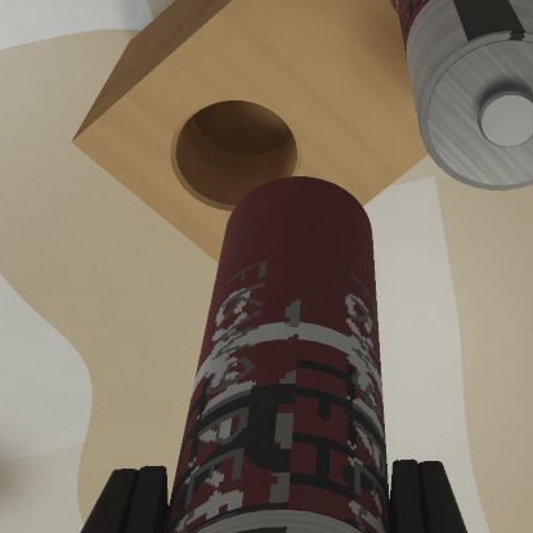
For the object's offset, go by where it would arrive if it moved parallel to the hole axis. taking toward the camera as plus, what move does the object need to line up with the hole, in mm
-7.8 mm
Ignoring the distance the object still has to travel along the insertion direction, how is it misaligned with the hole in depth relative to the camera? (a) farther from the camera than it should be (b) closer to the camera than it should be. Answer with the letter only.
b
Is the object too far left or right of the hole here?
right
